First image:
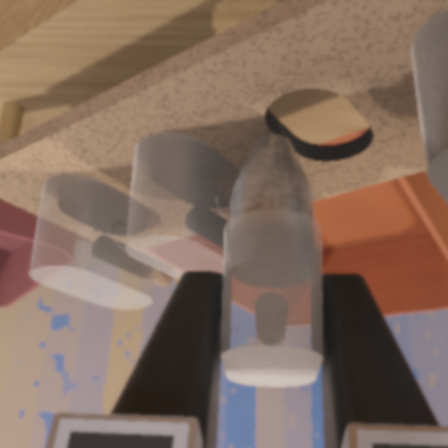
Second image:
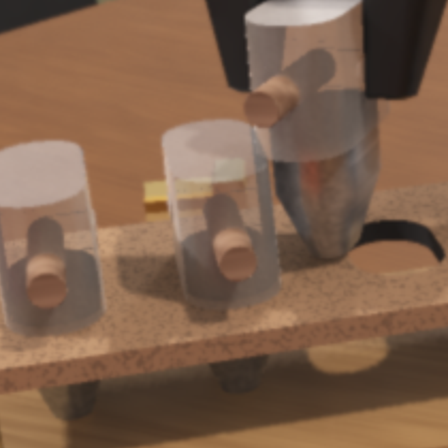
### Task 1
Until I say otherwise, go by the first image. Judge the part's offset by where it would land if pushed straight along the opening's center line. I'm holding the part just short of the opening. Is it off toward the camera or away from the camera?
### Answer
It's off away from the camera.
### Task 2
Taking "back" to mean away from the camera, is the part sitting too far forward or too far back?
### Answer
too far back
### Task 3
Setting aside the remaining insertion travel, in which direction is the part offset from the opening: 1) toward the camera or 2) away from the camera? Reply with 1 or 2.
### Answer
2
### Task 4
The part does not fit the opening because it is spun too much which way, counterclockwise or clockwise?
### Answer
clockwise
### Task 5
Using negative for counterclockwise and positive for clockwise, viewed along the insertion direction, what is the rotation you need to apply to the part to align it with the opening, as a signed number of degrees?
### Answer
-32.6°
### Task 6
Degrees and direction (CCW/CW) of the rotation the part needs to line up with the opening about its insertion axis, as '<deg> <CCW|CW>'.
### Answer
32.6 CCW
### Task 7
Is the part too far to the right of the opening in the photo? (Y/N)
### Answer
N
